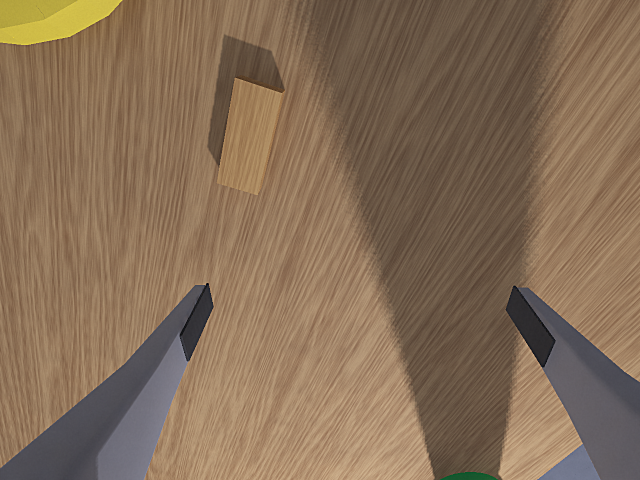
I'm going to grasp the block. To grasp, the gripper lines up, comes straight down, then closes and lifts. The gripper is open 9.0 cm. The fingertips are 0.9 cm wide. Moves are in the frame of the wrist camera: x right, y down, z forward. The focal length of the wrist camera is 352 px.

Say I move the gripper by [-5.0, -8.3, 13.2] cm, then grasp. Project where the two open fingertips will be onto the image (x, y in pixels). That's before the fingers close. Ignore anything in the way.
[197, 143] and [329, 142]

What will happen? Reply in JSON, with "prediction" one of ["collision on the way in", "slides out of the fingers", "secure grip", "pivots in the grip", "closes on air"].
{"prediction": "secure grip"}
